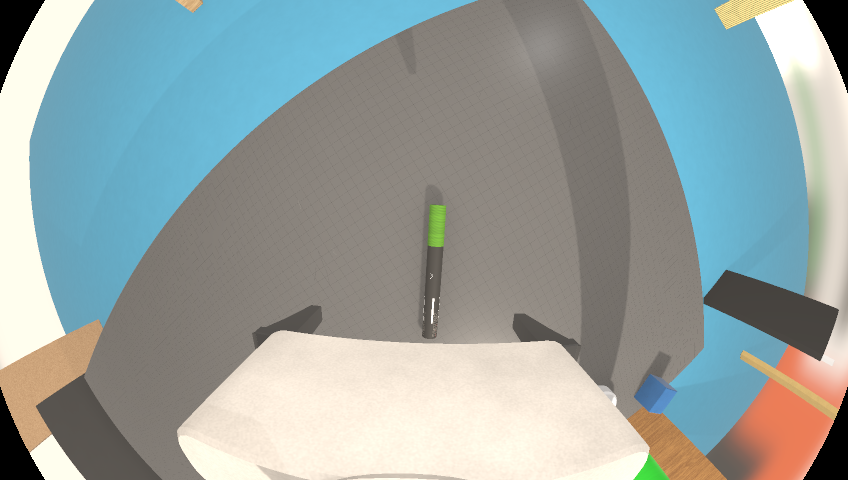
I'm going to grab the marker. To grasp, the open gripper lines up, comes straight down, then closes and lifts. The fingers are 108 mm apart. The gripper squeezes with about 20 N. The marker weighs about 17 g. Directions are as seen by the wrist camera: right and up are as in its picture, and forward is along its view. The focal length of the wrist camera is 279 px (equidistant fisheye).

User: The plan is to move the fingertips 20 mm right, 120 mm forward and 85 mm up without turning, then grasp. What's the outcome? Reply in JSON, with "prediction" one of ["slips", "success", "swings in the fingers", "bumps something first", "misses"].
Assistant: {"prediction": "misses"}

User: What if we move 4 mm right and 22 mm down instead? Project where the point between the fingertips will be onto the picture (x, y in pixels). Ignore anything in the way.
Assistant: (425, 355)

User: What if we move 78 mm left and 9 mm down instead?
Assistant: (287, 327)

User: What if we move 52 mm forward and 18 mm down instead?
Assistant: (419, 323)

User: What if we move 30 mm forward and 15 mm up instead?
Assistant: (418, 284)

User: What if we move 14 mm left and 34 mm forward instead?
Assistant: (396, 305)

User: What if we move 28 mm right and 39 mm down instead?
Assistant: (466, 381)

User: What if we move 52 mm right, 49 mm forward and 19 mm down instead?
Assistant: (489, 323)

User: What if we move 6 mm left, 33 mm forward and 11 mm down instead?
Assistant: (409, 321)
